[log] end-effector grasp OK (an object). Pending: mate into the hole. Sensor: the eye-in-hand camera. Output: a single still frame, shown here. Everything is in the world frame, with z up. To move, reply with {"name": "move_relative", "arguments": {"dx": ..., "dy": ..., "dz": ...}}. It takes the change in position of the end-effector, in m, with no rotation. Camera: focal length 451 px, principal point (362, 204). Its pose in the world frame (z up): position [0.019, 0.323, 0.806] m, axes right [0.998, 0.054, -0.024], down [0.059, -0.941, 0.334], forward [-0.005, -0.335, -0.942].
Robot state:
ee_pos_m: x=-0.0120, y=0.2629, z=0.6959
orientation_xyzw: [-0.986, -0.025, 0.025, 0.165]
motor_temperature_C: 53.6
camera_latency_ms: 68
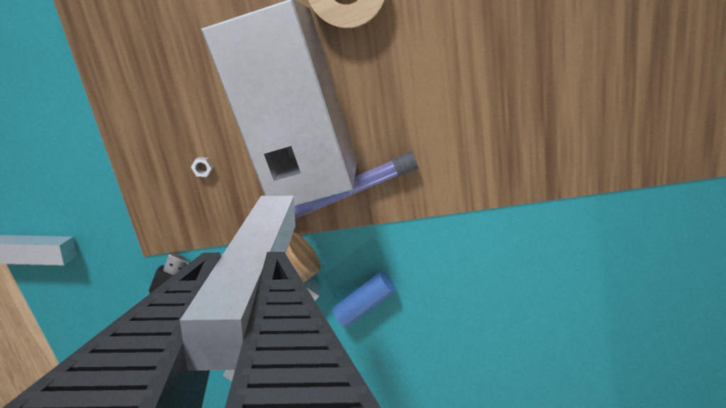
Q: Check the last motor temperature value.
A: 53.6 C
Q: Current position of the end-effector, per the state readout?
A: x=-0.0120, y=0.2629, z=0.6959
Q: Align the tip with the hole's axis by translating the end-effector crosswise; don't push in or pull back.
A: {"name": "move_relative", "arguments": {"dx": -0.0037, "dy": 0.0117, "dz": 0.0000}}
